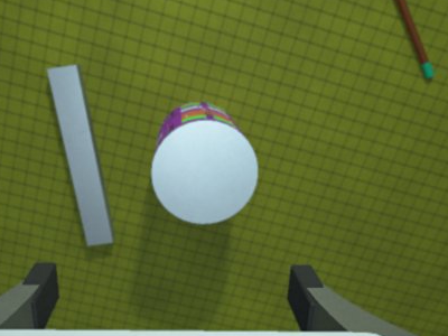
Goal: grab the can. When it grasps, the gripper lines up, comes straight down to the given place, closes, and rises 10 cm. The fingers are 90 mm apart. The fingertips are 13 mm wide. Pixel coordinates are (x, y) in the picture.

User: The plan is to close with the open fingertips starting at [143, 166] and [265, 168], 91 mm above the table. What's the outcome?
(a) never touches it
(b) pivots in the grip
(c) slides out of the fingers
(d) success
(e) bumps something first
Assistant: d
